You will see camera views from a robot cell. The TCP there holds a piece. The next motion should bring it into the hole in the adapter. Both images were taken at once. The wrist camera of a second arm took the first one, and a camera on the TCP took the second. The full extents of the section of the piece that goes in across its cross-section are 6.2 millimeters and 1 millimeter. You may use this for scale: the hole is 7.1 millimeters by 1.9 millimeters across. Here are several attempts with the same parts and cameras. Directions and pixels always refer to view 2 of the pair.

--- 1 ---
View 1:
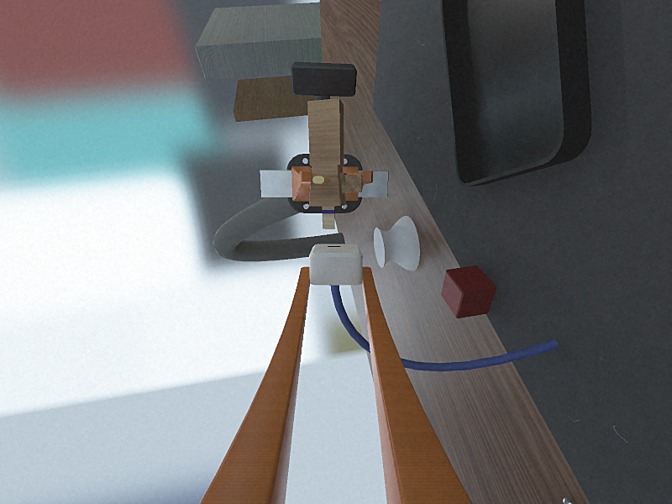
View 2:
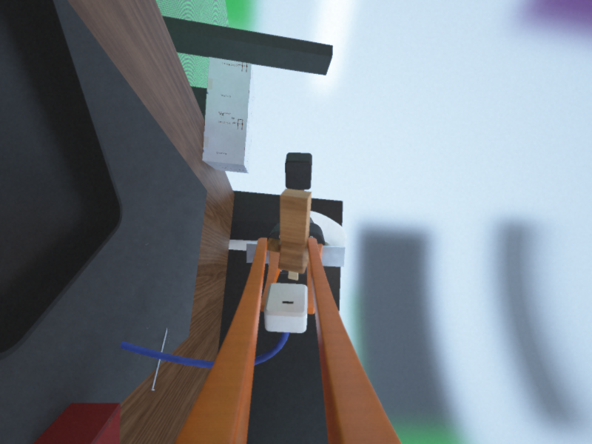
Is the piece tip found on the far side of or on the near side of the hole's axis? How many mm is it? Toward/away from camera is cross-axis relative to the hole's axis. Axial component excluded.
9.6 mm to the far side
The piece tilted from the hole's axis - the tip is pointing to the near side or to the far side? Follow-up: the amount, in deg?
0 deg
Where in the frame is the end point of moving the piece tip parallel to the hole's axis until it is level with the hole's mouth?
(293, 291)
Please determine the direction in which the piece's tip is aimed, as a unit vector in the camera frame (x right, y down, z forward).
[-0.03, 0.88, 0.47]

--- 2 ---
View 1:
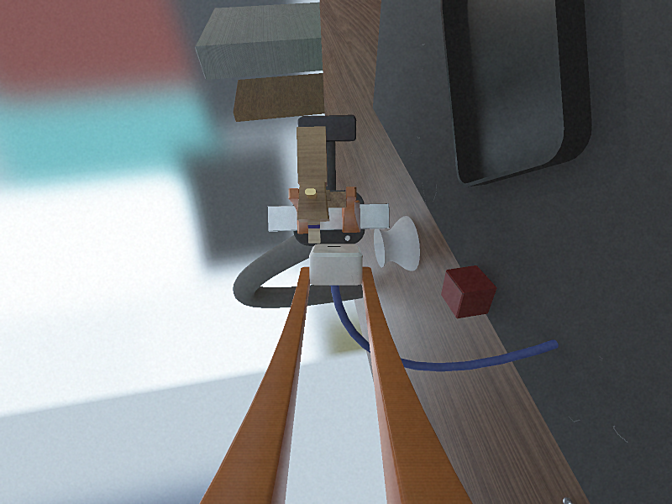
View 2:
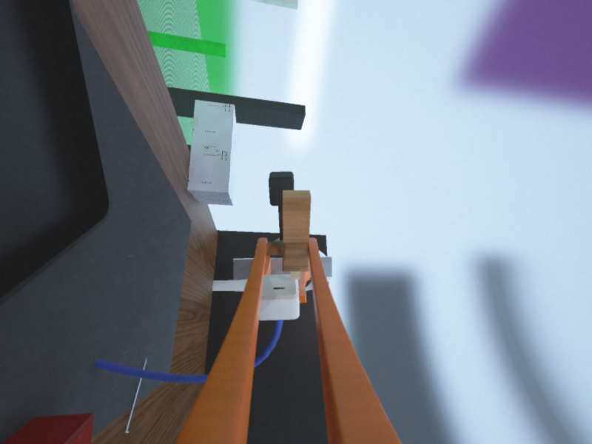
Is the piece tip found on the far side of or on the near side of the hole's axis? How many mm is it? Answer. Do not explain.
5.8 mm to the far side
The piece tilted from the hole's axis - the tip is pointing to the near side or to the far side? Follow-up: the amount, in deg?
11 deg to the far side
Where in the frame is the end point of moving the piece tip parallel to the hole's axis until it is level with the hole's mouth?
(295, 282)
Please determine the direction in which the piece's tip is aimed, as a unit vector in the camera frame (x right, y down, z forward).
[-0.02, 0.88, 0.48]

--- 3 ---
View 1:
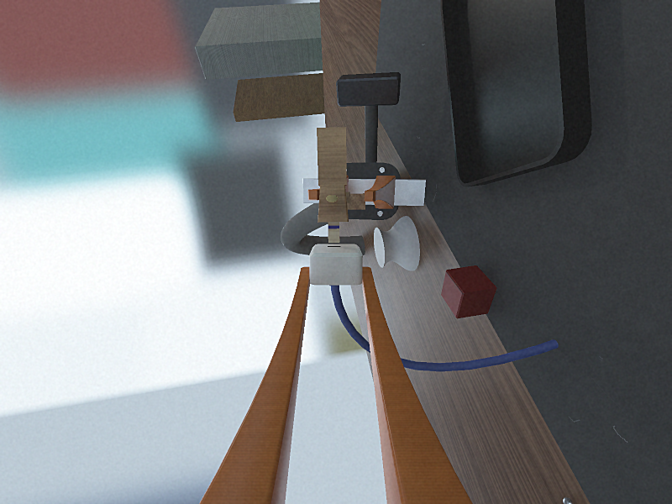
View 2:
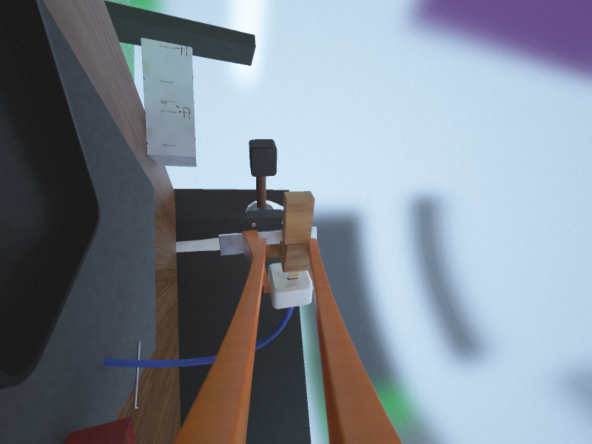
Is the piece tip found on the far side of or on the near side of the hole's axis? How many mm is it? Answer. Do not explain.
1.5 mm to the near side
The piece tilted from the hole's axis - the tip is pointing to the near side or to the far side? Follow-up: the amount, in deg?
2 deg to the far side
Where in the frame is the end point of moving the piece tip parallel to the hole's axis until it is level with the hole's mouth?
(293, 279)
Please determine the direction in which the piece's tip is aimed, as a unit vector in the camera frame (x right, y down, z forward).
[-0.06, 0.85, 0.52]

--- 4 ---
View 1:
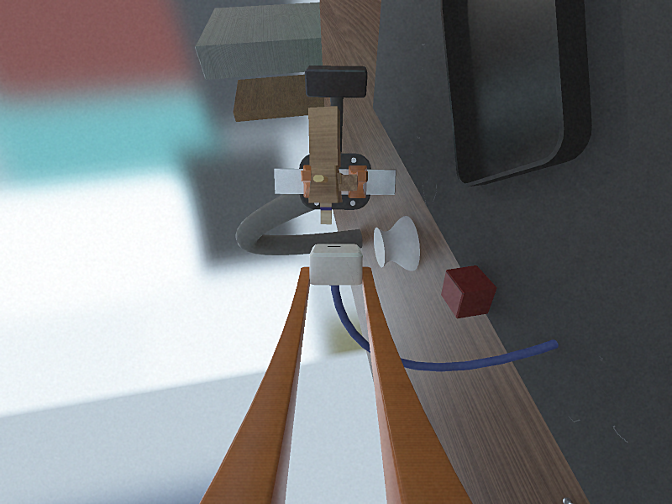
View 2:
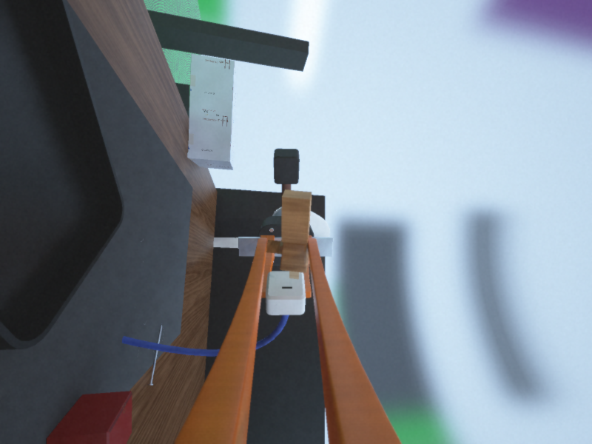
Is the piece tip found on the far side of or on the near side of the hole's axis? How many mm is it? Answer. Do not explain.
3.7 mm to the near side
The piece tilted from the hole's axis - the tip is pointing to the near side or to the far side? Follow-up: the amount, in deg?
1 deg to the far side
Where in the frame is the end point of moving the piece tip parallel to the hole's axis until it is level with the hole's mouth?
(293, 291)
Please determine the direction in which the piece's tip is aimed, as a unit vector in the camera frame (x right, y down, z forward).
[-0.03, 0.86, 0.50]
